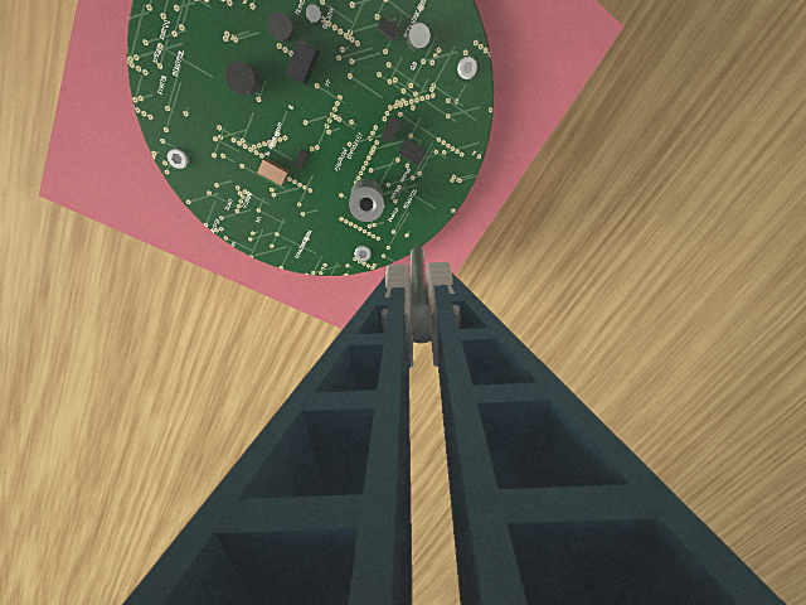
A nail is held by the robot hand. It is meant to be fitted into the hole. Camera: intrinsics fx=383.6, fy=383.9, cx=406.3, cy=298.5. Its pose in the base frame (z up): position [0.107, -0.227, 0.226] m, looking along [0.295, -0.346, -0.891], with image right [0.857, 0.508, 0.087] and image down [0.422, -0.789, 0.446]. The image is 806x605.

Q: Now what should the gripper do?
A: Swing the nail's tail end 6° to the right and 3° nearer to the camera, pivoting on its tip. Move the nail 12.3 mm to the left and 11.0 mm nearer to the camera. Then slide it straight in.

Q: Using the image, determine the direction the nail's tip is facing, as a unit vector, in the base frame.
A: [0.04, 0.10, -0.99]

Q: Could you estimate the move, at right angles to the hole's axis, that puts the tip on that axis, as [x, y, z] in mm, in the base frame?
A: [-16.5, 0.6, 0.0]

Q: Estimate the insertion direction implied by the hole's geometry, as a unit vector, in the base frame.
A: [0.00, 0.00, -1.00]
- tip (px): (416, 245)
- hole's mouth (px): (366, 204)
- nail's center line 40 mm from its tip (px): (421, 324)
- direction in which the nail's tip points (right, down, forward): [0.00, -0.51, 0.86]

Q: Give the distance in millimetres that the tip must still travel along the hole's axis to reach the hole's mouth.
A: Unclear when looking along the axis: probably 6 to 19 mm. A look from the side would settle it.
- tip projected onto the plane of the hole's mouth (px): (412, 232)
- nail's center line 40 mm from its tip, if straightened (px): (440, 312)
